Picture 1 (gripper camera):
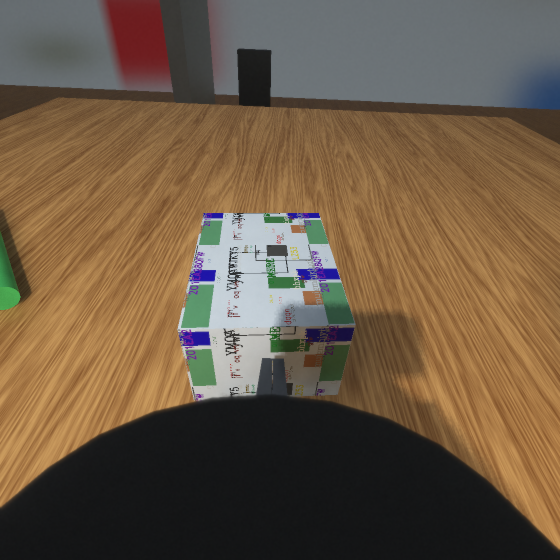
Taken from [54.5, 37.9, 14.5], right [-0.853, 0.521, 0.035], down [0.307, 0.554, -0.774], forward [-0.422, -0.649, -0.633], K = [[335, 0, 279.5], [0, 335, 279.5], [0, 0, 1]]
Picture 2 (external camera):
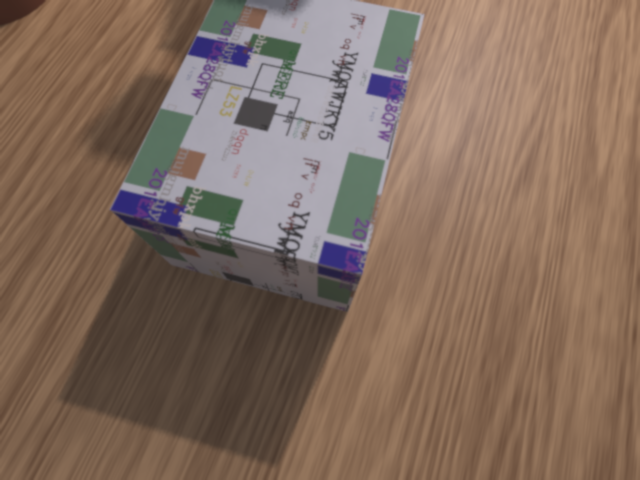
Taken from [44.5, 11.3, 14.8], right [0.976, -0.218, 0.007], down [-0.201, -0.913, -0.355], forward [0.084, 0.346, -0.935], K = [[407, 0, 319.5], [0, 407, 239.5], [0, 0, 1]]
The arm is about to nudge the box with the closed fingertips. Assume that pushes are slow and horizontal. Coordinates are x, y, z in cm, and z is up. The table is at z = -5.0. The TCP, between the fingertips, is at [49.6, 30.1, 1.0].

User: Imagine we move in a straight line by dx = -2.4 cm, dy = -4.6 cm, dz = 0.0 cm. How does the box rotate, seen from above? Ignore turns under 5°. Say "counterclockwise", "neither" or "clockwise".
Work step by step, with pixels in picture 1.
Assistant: The push goes from [272, 379] to [268, 302].
In picture 1, it goes mostly up.
The center of mass is at [264, 295]. Projected to the push's height, it's at [264, 265].
The push's line passes through the center of mass.
Pushing up, through the center of mass, slides it with almost no turn.
Answer: neither

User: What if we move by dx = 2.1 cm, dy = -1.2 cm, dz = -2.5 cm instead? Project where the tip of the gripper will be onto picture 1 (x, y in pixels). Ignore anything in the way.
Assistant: [224, 408]

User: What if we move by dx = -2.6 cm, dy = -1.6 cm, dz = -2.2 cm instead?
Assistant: [296, 361]

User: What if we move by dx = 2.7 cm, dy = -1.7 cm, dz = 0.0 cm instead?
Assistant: [203, 377]
